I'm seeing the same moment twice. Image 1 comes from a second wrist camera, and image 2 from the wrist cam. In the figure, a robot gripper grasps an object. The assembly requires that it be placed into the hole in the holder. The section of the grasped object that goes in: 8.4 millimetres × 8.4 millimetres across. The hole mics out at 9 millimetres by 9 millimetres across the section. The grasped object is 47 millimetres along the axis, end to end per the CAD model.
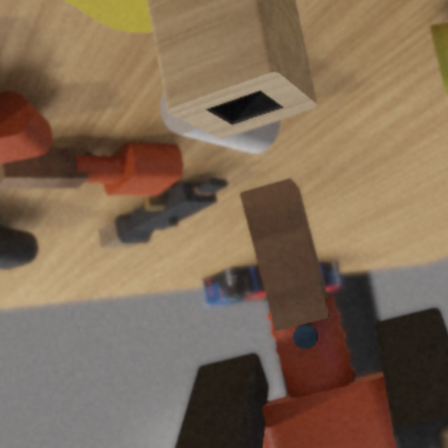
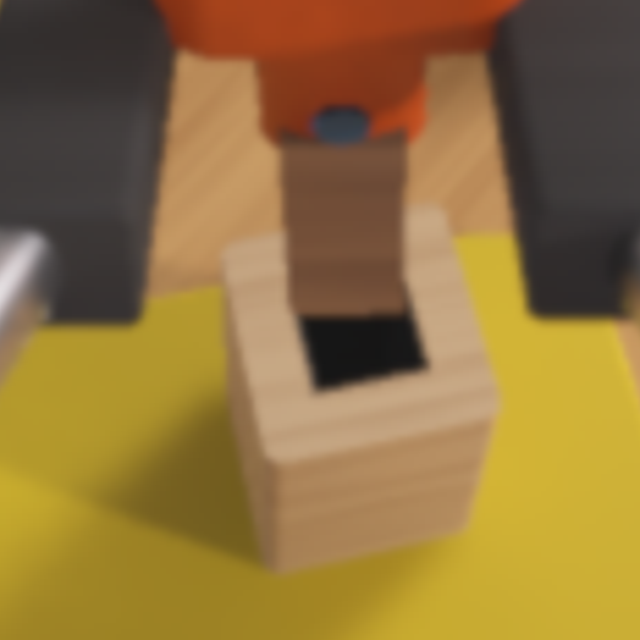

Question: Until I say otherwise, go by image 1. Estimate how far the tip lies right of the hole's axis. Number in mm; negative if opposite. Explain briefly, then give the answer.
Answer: Tip at (269, 188), hole at (245, 108)
Gap along the axis ≈ 14.2 mm
Pushed straight in, it lands at (252, 103)
Its miss has a component of 8.1 px right
Scale that way ≈ 6.24 px/mm
Offset = 8.1 / 6.24 = 1.3 mm
Answer: 1.3

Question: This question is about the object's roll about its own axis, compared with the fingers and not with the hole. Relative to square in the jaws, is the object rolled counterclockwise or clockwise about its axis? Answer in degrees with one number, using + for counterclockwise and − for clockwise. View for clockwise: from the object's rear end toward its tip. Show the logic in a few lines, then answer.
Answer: Across its tip, its midline runs from (245, 195) to (294, 181)
Square in the fingers, that would run from (245, 195) to (294, 181)
So it's rolled about 0°
Answer: 0

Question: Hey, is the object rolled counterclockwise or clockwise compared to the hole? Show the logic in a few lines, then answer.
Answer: Across its tip, its midline runs from (245, 195) to (294, 181)
Matched to the hole, that would run from (247, 196) to (292, 181)
So it's rolled about 13° clockwise
Answer: Clockwise

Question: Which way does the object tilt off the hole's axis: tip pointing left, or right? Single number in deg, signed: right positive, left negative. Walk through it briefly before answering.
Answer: Tip at (269, 188)
30 mm back along its center line: (318, 373)
If it were straight, that would be at (307, 376)
The difference has a component of 11.6 px right
At about 6.44 px/mm, that's 11.6 / 6.44 = 1.8 mm
Its rear end leans asin(1.8 / 30) = 3° that way, so its tip points left
Answer: -3

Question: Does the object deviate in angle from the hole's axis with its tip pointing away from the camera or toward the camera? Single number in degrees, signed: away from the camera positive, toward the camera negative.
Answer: -5

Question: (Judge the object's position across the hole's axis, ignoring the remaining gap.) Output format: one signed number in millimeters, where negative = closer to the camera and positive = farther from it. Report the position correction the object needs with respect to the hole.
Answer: 1.6
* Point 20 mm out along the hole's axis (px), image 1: (269, 228)
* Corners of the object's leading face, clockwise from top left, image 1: (240, 192), (290, 177), (297, 185), (250, 198)
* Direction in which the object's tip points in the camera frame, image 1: [-0.25, -0.97, 0.02]
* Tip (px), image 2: (345, 265)
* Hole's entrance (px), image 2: (357, 326)
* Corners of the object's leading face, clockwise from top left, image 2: (292, 219), (397, 218), (401, 312), (291, 314)
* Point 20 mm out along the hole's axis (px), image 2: (369, 212)
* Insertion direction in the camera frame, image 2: [-0.02, 0.60, 0.80]
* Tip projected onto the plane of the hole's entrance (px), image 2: (339, 342)

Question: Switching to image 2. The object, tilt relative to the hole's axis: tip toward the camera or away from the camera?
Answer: Toward

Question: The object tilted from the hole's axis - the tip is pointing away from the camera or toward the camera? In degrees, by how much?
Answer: 5° toward
